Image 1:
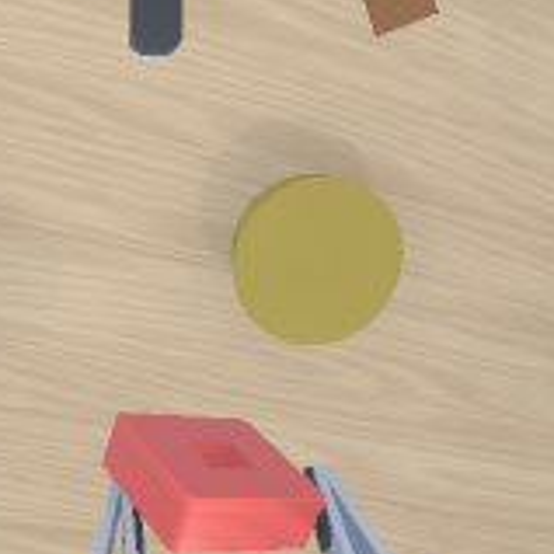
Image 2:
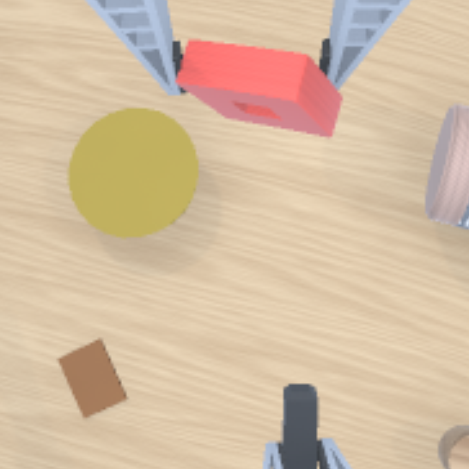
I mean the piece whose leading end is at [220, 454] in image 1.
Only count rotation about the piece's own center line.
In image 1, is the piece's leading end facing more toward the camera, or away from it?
Toward
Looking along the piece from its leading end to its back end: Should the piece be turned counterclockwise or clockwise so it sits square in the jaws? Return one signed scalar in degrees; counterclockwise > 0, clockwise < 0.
-22
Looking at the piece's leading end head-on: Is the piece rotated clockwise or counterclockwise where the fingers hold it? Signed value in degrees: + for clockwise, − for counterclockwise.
-22
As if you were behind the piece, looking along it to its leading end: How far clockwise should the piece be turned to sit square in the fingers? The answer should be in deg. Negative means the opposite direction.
-22
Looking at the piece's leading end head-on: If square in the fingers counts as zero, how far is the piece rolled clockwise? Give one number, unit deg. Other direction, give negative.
-22
